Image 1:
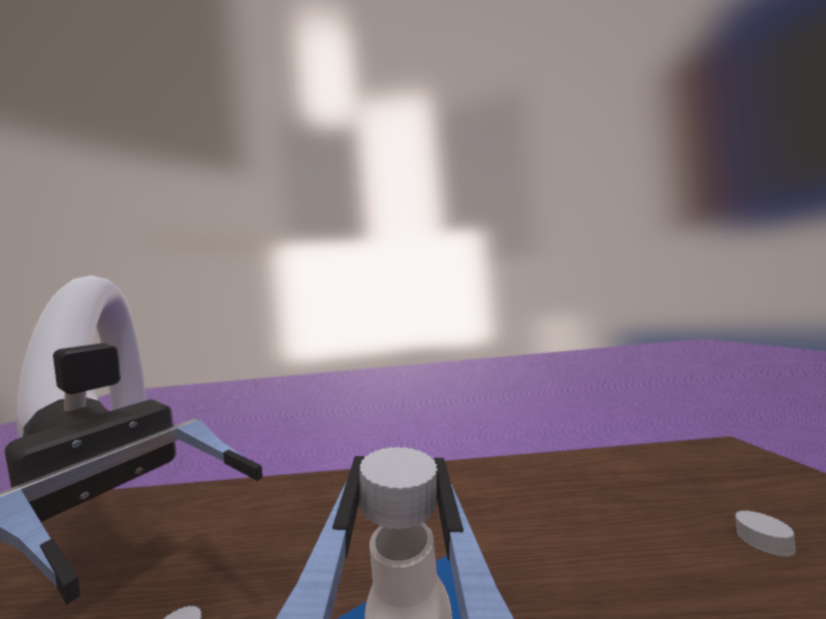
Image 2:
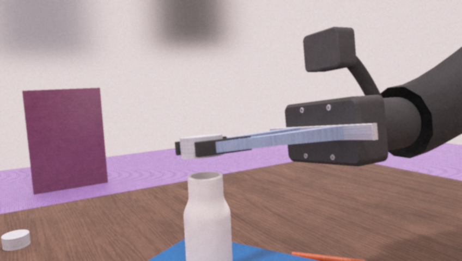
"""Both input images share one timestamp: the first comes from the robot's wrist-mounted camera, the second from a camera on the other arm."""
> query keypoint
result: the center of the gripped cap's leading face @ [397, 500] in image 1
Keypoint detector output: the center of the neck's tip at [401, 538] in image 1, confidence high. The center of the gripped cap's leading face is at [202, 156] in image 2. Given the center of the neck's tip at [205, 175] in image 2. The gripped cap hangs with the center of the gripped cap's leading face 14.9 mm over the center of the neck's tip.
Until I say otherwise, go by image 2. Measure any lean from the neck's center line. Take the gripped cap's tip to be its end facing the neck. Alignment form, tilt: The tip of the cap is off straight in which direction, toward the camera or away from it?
The tip is off straight by 5.9° toward the camera.
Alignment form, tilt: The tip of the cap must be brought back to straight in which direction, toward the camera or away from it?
The tip must be brought back 5.9° away from the camera.
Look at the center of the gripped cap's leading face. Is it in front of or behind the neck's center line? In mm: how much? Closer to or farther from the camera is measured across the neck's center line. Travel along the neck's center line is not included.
in front, 0.6 mm
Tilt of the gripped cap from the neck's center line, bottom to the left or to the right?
right
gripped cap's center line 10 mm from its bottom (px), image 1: [398, 476]
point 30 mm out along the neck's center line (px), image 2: [203, 135]
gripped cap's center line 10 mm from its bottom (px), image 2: [201, 142]
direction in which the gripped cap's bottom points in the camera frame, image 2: [0.09, 1.00, 0.03]
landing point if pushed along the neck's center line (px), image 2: [203, 175]
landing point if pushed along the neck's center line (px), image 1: [401, 536]
